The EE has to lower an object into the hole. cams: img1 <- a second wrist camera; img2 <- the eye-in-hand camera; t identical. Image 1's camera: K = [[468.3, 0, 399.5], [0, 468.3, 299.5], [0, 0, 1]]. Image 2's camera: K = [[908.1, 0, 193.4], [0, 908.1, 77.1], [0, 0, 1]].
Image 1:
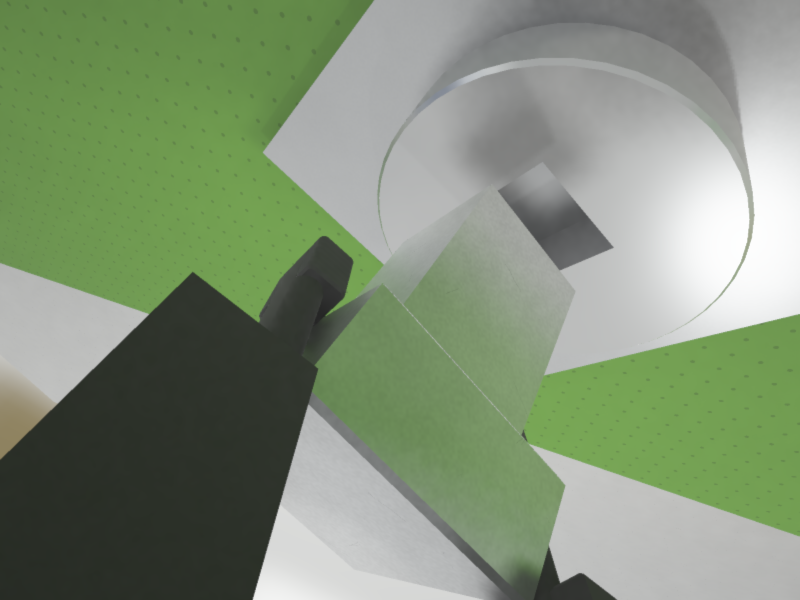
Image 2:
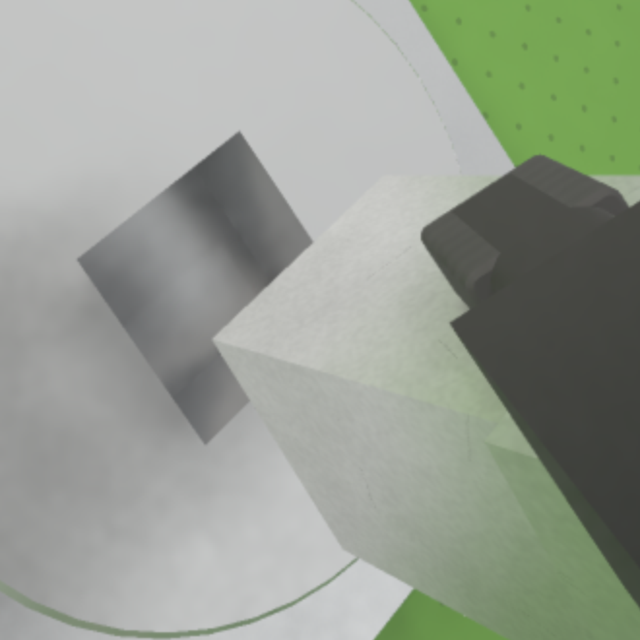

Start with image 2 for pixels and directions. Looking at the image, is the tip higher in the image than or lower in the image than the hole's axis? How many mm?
lower, 8 mm

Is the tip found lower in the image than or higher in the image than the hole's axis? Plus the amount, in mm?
lower, 8 mm

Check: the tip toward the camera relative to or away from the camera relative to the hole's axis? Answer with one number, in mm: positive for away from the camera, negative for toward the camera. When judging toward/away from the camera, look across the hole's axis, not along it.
+8

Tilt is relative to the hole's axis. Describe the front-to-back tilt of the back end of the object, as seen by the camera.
Leaning away from the camera

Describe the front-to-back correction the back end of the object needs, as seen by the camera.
Leaning toward the camera

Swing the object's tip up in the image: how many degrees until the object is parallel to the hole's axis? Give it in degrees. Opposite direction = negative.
-5

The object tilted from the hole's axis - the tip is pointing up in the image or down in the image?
up

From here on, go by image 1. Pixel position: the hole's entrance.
[530, 232]

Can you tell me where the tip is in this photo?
[483, 265]

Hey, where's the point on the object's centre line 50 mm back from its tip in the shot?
[389, 416]

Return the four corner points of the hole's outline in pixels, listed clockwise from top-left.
[453, 218], [542, 161], [614, 247], [520, 287]

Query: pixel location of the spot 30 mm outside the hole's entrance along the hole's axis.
[508, 303]

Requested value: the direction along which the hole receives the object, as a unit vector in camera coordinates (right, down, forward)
[0.36, -0.70, 0.61]

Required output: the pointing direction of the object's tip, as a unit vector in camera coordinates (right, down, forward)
[0.47, -0.62, 0.63]

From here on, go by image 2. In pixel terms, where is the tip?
[364, 355]

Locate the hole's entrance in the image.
[223, 281]

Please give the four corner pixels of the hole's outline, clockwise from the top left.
[76, 259], [239, 130], [352, 300], [205, 445]

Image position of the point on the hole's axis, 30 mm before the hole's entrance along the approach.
[332, 282]

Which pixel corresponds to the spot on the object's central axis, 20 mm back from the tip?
[486, 386]

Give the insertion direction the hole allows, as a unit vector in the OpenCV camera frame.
[-0.42, 0.19, 0.89]

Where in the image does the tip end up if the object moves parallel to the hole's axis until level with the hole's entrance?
[263, 341]

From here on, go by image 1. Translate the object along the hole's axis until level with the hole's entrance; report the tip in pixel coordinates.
[506, 205]

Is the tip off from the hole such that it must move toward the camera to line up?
no

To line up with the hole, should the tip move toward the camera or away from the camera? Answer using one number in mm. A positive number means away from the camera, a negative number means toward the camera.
+7

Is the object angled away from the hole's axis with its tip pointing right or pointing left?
right

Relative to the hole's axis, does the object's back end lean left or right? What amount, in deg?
left, 7°
